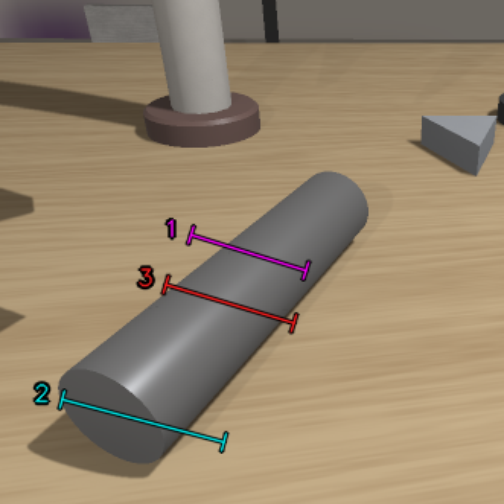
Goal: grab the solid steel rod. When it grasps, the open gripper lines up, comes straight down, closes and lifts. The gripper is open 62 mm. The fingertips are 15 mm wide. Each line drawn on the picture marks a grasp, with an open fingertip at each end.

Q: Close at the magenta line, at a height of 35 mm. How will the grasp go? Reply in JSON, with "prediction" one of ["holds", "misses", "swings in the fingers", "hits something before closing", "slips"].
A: {"prediction": "slips"}
